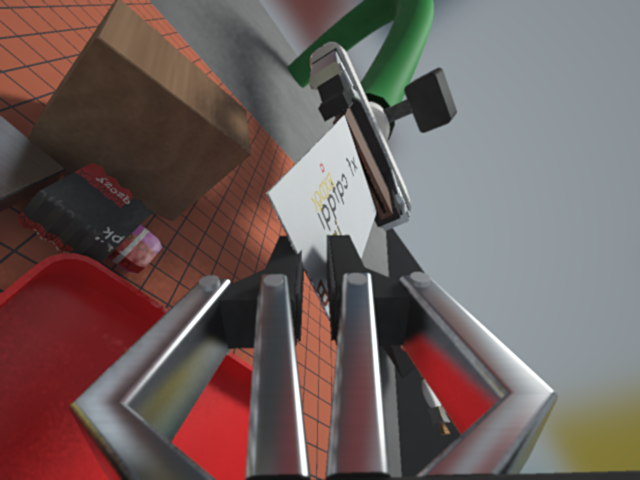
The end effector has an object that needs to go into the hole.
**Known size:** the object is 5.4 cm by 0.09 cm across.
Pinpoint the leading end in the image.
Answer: [360, 167]
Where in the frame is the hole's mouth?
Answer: [364, 171]
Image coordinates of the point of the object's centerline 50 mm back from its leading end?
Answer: [336, 214]
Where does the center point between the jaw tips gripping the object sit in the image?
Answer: [314, 254]
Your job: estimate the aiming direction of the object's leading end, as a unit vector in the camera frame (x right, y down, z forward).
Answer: [0.30, -0.55, 0.78]
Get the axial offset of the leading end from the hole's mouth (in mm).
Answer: 4.6 mm
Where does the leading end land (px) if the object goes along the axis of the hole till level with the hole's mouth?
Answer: [360, 164]
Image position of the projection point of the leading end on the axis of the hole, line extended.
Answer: [364, 174]
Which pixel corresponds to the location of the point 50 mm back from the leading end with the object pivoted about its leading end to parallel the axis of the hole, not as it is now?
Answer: [359, 206]
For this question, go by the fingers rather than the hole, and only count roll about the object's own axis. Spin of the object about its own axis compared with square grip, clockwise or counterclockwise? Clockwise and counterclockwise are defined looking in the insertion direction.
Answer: Counterclockwise
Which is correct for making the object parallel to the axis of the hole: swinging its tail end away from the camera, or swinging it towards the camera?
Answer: Towards
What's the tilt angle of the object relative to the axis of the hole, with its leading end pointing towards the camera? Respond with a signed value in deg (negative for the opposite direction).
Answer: 5
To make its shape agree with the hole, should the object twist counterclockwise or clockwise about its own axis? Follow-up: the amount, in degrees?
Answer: Counterclockwise, 8 deg
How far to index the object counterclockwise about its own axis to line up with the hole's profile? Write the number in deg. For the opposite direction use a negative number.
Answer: 8
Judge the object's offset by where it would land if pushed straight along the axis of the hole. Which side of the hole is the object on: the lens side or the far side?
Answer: the lens side
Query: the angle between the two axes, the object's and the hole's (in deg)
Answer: 11 deg
